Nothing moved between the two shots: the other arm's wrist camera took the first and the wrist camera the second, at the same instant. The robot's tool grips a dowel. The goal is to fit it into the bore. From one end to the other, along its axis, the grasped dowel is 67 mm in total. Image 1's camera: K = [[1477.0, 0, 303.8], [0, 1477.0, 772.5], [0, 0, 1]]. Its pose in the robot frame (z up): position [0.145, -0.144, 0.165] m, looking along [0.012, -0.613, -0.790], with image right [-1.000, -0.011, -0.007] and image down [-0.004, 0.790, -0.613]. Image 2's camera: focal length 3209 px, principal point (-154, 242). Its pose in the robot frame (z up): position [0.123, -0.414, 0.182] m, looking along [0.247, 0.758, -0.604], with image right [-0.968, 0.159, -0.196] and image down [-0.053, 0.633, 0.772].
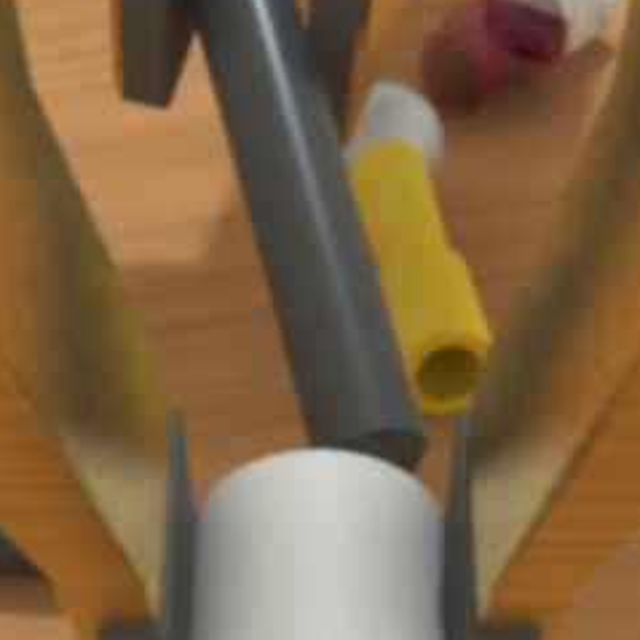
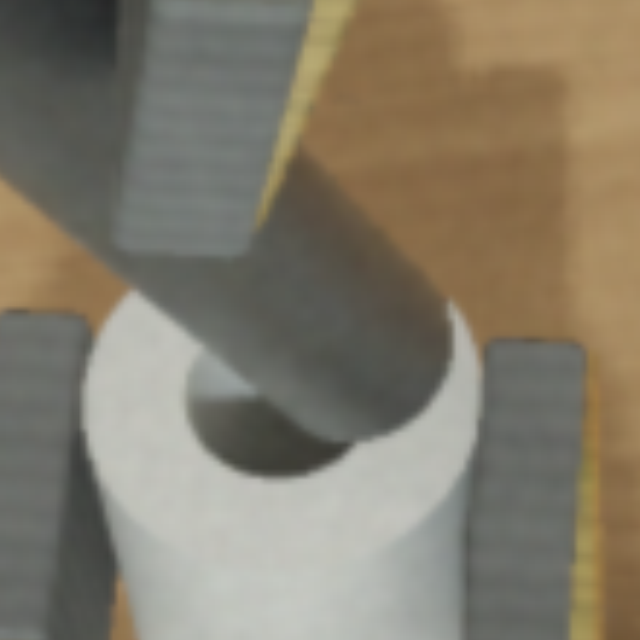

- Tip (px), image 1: (375, 468)
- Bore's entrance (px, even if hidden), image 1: (319, 536)
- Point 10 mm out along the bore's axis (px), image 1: (319, 459)
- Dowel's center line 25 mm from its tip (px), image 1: (317, 262)
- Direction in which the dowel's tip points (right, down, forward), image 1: [0.23, 0.93, -0.28]
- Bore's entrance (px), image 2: (280, 393)
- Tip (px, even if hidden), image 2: (363, 352)
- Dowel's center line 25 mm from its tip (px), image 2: (218, 216)
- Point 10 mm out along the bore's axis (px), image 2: (268, 312)
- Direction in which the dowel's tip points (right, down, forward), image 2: [0.44, 0.32, 0.84]
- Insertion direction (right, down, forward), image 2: [0.18, 0.53, 0.83]
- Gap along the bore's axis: 8 mm
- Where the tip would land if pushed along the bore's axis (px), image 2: (370, 415)
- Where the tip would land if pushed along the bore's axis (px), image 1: (376, 529)
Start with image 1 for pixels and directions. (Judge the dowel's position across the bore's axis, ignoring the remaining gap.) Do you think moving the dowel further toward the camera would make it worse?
Yes
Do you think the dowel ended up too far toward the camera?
Yes
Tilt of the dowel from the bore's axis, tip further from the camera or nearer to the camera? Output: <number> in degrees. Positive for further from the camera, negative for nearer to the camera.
+14
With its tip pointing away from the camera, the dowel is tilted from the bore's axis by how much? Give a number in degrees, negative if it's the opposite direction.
+14
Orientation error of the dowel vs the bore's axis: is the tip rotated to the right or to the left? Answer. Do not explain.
Right
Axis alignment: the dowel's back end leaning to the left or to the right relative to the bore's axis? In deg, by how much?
14° left
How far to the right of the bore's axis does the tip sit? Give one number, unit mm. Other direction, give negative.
+6
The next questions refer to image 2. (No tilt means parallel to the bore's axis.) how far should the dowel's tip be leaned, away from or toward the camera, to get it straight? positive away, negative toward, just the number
-10°
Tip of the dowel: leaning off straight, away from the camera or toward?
Away
